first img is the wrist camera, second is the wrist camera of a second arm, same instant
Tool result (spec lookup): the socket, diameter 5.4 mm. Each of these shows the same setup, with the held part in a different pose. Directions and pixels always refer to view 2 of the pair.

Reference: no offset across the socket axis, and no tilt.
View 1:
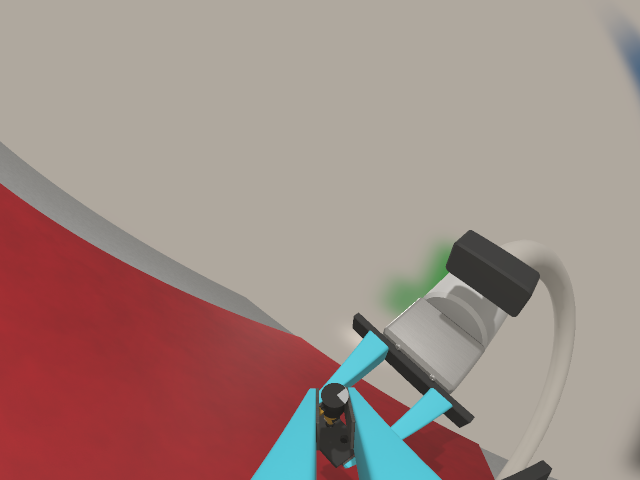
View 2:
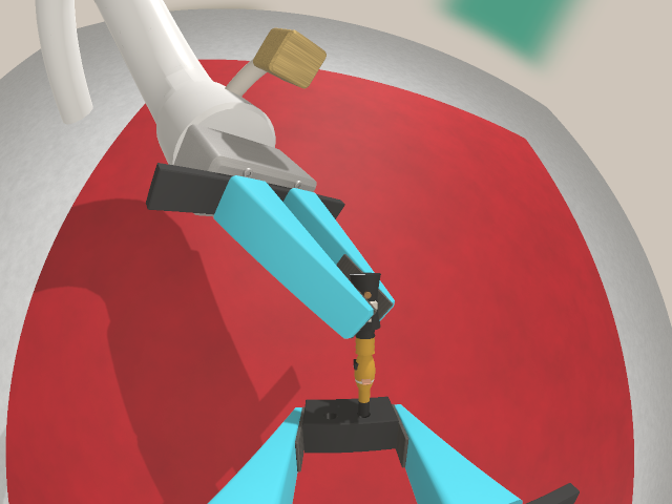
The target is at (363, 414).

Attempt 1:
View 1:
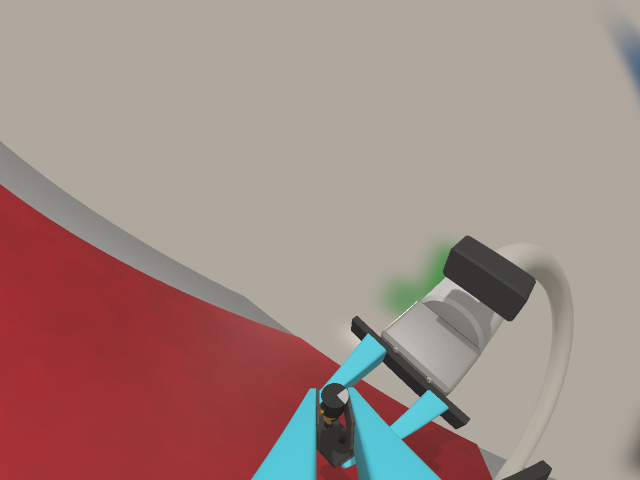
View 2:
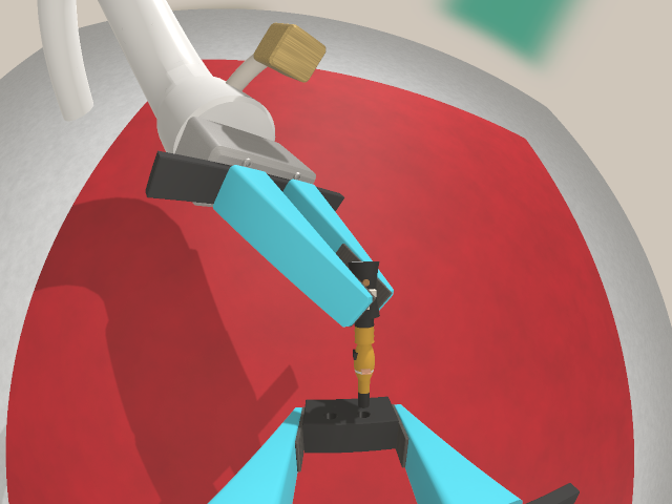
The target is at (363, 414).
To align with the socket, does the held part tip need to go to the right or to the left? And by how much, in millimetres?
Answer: Right, 0.1 mm
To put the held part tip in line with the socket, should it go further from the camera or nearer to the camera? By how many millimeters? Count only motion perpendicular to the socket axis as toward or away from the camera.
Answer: Further, 0.2 mm
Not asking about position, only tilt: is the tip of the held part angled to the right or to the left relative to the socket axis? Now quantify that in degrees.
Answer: 0 degrees

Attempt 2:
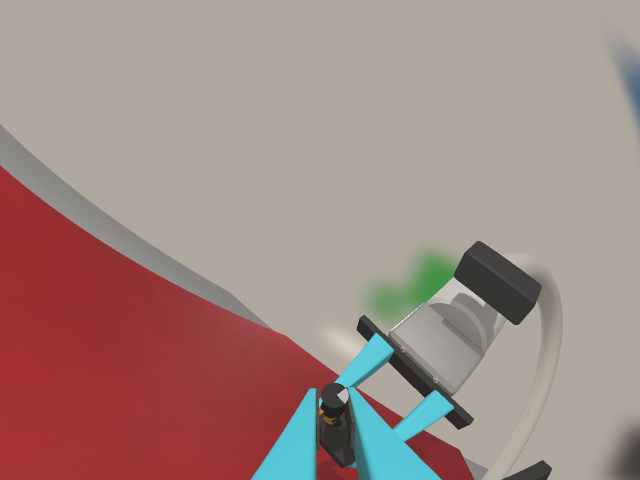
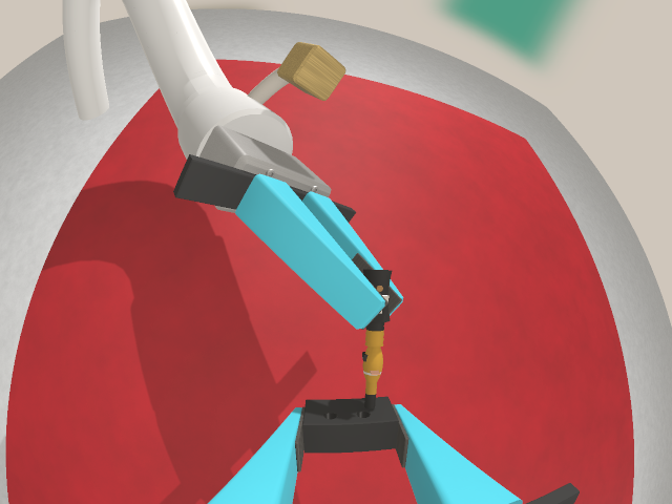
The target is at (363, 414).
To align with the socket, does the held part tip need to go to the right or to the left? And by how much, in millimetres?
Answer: Left, 2.5 mm
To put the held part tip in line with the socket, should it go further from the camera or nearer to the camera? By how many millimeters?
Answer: Nearer, 4.4 mm
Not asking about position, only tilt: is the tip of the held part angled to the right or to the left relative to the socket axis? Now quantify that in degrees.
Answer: Left, 2 degrees
